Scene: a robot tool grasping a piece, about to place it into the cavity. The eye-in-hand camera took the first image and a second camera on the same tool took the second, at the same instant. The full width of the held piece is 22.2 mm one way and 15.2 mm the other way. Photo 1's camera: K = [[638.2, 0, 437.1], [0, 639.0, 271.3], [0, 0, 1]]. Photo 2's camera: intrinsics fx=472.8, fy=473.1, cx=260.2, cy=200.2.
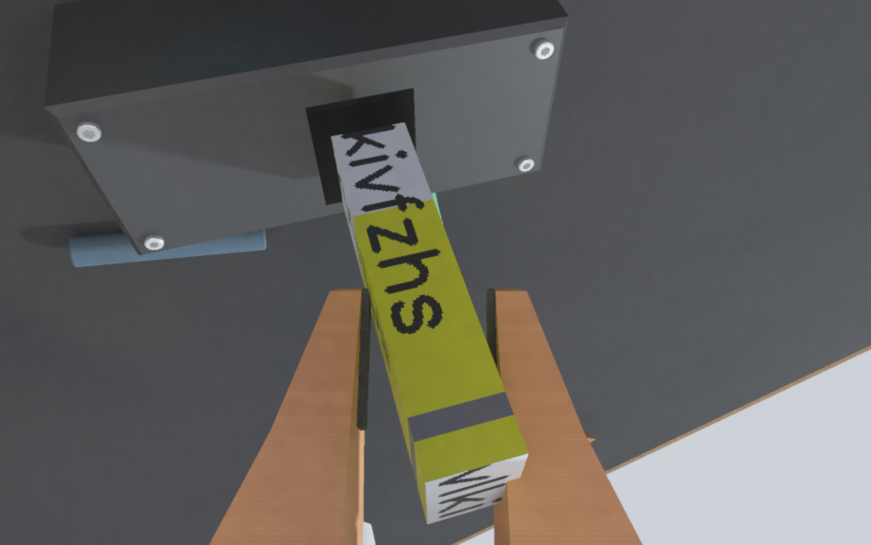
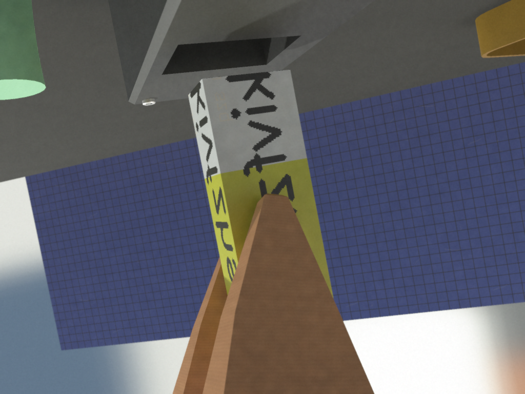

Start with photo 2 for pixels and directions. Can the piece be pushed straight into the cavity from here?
Yes. It's lined up and straight, so guide it straight in.
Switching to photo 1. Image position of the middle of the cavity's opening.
(366, 150)
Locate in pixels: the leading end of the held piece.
(372, 168)
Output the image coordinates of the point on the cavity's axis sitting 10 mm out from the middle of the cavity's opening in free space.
(376, 182)
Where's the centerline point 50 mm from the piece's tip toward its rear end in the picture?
(435, 368)
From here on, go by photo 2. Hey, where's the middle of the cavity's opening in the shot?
(228, 56)
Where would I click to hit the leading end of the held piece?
(237, 82)
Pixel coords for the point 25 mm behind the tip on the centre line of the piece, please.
(256, 181)
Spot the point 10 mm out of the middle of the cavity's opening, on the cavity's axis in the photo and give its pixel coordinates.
(235, 96)
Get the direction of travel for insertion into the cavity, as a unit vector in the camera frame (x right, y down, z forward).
[-0.19, -0.98, -0.03]
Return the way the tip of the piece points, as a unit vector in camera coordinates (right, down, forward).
[-0.19, -0.98, -0.03]
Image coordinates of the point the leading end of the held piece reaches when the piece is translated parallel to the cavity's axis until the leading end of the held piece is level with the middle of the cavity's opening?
(232, 55)
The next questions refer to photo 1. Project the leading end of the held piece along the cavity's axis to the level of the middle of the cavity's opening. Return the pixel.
(366, 147)
